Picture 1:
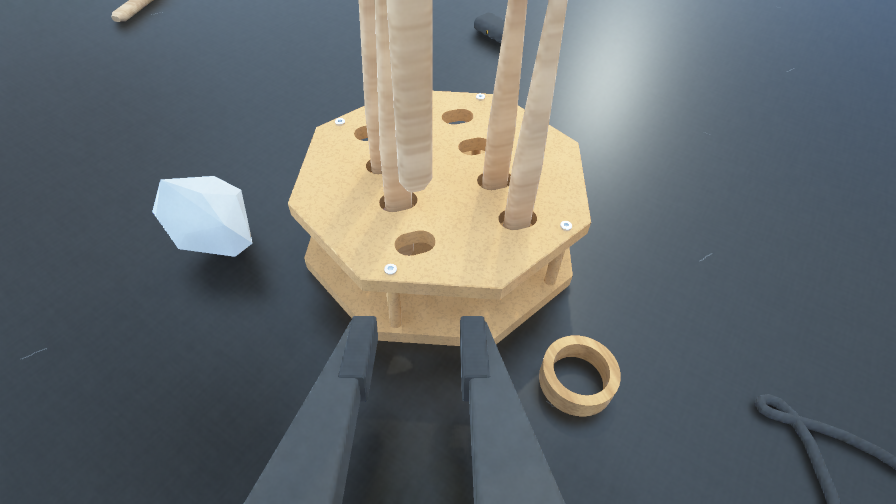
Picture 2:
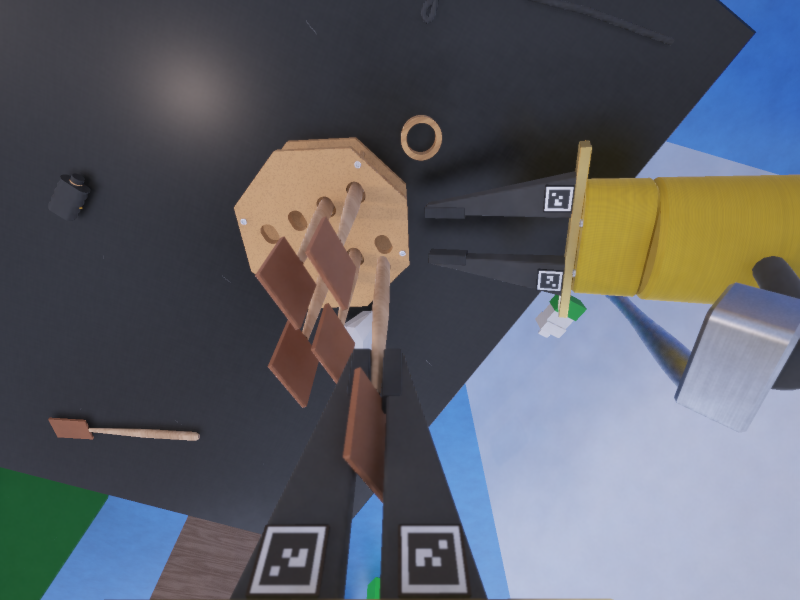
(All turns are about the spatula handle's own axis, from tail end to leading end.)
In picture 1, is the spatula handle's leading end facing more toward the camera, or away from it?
Away
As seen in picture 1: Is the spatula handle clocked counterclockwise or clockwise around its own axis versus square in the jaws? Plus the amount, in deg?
Counterclockwise, 25°
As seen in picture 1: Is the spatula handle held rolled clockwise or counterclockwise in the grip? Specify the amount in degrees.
Counterclockwise, 25°
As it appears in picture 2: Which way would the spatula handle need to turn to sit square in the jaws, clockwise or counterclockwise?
Clockwise
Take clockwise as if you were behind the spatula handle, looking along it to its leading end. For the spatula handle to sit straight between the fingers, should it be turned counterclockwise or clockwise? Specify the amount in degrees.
Clockwise, 25°
